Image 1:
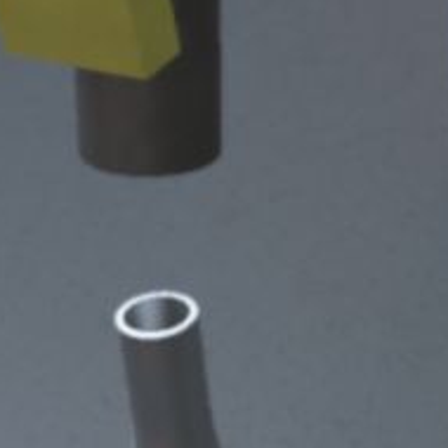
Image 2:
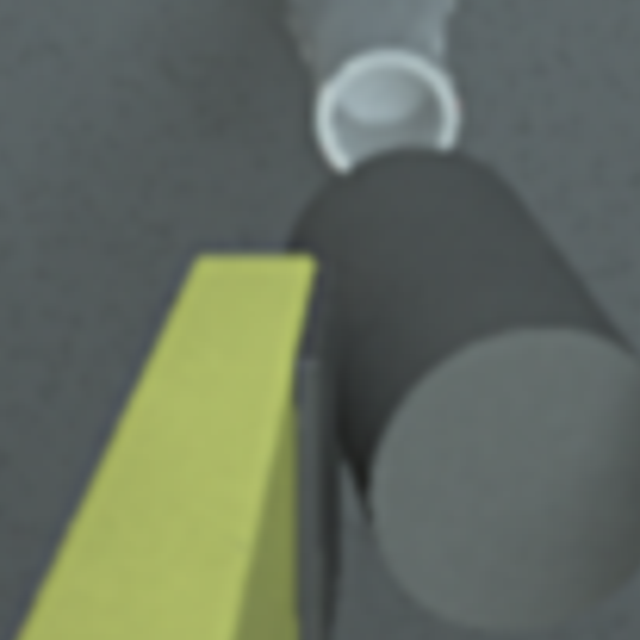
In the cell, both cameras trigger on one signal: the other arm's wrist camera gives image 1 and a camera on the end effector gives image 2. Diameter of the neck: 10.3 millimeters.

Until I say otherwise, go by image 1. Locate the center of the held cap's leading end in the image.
(150, 152)
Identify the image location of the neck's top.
(156, 314)
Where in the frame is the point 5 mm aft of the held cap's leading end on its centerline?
(149, 112)
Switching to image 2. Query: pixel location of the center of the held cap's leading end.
(409, 268)
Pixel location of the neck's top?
(388, 120)
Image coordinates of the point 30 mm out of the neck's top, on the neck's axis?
(413, 274)
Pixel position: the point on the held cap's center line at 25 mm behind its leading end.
(508, 444)
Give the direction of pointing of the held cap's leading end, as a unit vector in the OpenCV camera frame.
[-0.25, -0.17, 0.95]
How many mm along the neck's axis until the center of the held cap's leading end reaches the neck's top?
23.0 mm
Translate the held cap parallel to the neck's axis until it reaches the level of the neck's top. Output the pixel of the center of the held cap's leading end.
(391, 152)
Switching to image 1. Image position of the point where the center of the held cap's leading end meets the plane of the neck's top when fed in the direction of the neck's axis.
(173, 317)
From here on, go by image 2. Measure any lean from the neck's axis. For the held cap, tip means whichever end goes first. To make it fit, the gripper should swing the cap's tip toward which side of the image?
Right
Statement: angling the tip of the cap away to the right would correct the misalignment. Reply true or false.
true
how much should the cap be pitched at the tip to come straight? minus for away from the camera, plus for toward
-2°
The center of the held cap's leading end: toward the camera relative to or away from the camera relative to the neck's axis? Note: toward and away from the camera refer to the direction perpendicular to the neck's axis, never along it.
Away
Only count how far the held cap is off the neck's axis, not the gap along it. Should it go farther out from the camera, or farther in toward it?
Farther in toward the camera, 2.4 mm.
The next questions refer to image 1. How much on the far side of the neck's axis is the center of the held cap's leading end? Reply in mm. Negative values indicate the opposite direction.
-1.3
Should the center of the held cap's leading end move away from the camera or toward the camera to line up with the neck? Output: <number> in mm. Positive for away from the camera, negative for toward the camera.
+1.3
